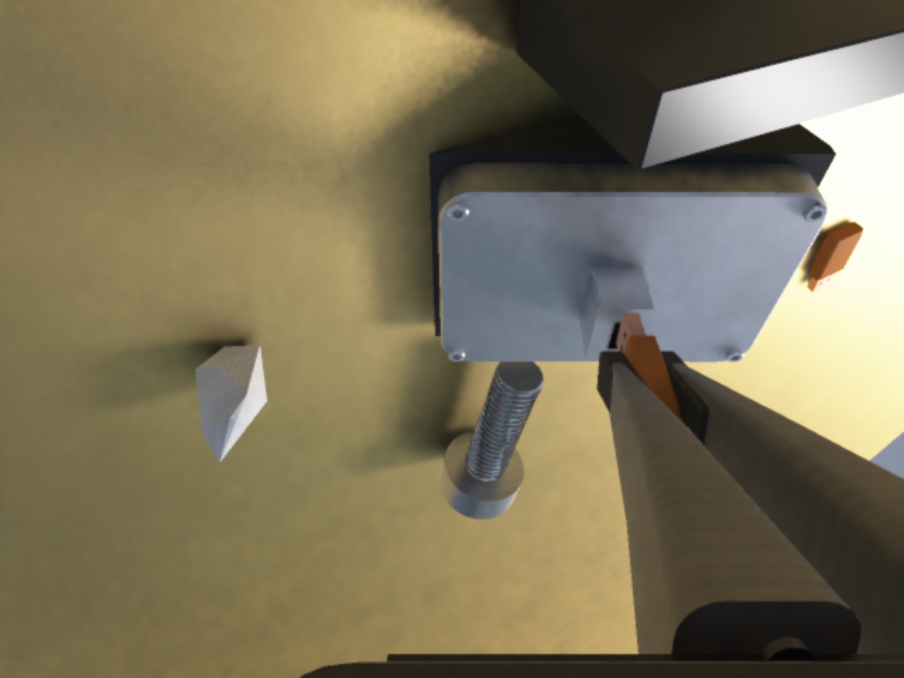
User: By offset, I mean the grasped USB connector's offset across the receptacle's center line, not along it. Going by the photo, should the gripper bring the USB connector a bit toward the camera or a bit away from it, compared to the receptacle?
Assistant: A bit away from the camera, 6.7 mm.

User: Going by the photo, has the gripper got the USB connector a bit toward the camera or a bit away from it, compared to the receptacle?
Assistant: A bit toward the camera, 6.7 mm.

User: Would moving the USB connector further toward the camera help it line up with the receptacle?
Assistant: No

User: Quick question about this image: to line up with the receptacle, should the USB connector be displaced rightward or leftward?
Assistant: It should be displaced leftward.

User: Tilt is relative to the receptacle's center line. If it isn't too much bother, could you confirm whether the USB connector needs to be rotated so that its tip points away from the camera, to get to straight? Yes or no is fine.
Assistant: No

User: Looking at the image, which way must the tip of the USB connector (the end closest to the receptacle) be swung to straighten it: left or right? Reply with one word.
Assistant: right
